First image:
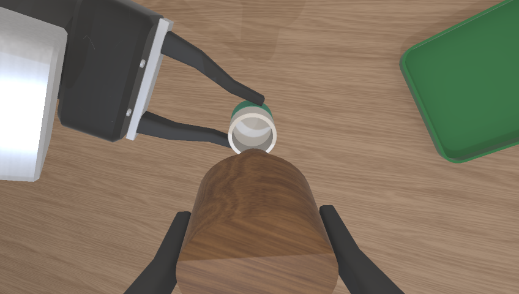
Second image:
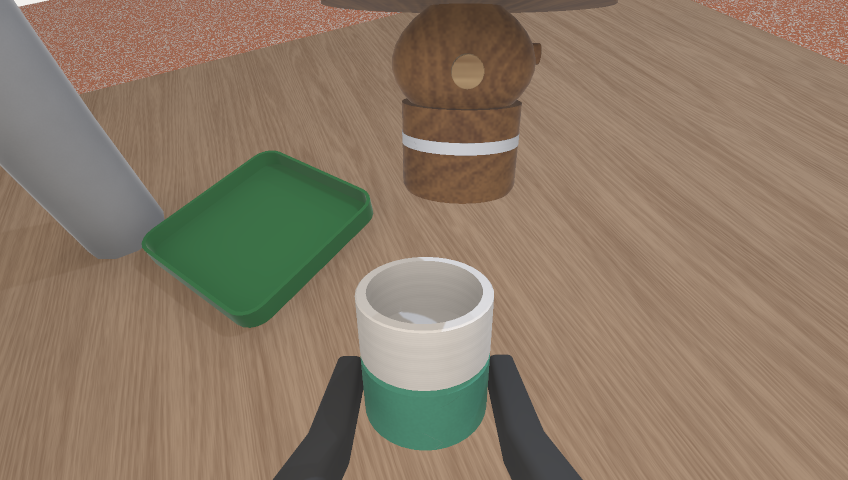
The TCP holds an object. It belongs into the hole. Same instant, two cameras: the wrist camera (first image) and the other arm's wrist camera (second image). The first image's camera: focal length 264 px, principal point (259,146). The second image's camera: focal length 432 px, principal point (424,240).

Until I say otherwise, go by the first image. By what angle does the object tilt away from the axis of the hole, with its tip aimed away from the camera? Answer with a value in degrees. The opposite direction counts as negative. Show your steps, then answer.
If it were straight, the object would be seen about 29° from end-on
It's seen about 30° from end-on
Its rear end leans 30 - 29 = 1° further from the camera, so its tip points nearer to the camera
Answer: -1
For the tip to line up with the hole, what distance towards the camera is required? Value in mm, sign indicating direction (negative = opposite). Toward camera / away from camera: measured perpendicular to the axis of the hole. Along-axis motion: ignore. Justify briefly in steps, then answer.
The first image: tip at (253,165), hole at (252,136)
The second image: tip at (457,185), hole at (424,288)
Let g be the gap along the axis, d the offset away from the first image's camera, and s the offset to the right in the first image
s ≈ 0.2 mm
In the first image it looks 18.1 mm out along the axis: 0.38 g + 0.92 d = 18.1
In the second image it looks 23.7 mm out along the axis: 0.85 g + 0.24 d + 0.48 s = 23.7
Solving: g = 25.1 mm, d = 9.3 mm
Answer: +9.3
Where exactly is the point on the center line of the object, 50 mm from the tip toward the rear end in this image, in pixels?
(256,219)
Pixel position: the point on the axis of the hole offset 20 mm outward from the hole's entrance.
(252,148)
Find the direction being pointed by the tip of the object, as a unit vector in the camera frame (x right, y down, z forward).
[-0.04, -0.43, 0.90]
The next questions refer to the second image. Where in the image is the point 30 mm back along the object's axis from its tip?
(463,44)
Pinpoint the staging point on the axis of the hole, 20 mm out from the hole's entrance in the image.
(423,214)
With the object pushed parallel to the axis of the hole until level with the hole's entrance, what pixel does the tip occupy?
(455,279)
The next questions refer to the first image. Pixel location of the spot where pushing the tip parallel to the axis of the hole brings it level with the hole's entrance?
(253,148)
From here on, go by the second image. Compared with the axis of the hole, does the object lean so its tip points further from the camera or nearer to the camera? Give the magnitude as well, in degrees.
Nearer, 1°
